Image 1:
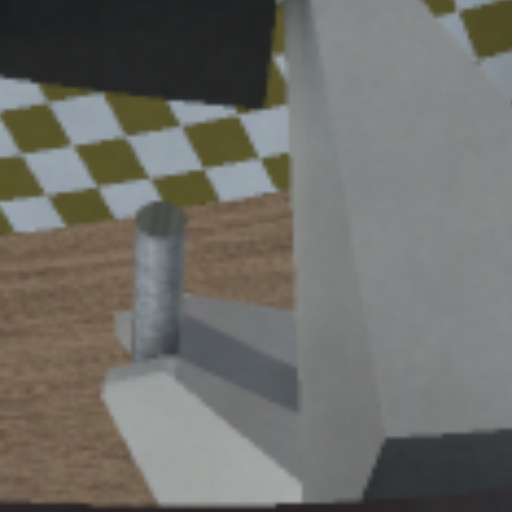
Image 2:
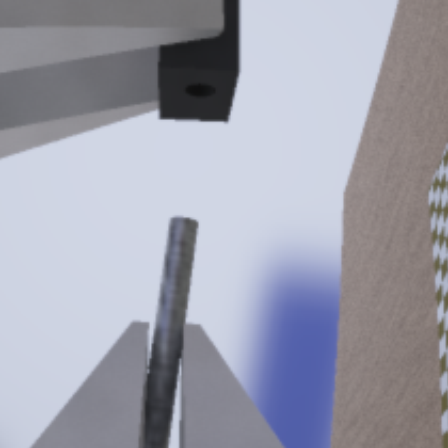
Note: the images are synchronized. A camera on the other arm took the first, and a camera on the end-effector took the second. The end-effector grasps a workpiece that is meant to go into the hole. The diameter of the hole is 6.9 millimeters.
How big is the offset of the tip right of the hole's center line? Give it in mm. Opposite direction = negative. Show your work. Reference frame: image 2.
Tip at (184, 221), hole at (200, 90)
Gap along the axis ≈ 30.1 mm
Pushed straight in, it lands at (188, 88)
Its miss has a component of 11.4 px left
Scale that way ≈ 4.51 px/mm
Offset = 11.4 / 4.51 = 2.5 mm
Final answer: -2.5
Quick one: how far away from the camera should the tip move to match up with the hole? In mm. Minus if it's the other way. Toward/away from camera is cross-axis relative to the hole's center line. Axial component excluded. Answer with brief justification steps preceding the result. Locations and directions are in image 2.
Image 2: tip at (184, 221), hole at (200, 90)
Image 1: tip at (161, 219), hole at (168, 32)
Let g be the gap along the axis, d the offset away from image 2's camera, and s the offset to the right in image 2
s ≈ -2.5 mm
In image 2 it looks 26.9 mm out along the axis: 0.9 g + 0.43 d = 26.9
In image 1 it looks 0.3 mm across the axis (right is positive): -0.99 d + 0.12 s = 0.3
Solving: g = 30.2 mm, d = -0.6 mm
Final answer: 0.6
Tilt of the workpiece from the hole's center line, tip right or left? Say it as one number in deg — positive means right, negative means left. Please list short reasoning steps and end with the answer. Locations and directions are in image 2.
Tip at (184, 221)
30 mm back along its center line: (164, 366)
If it were straight, that would be at (178, 367)
The difference has a component of 14.5 px left
At about 5.1 px/mm, that's 14.5 / 5.1 = 2.8 mm
Its back end leans asin(2.8 / 30) = 5° that way, so its tip points right
Final answer: 5
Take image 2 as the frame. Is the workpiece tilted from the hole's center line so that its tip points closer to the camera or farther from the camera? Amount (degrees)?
farther, 1°
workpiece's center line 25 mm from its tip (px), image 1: (155, 342)
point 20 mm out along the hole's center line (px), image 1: (162, 150)
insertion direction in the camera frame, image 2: [0.03, -0.94, 0.35]
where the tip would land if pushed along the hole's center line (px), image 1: (170, 51)
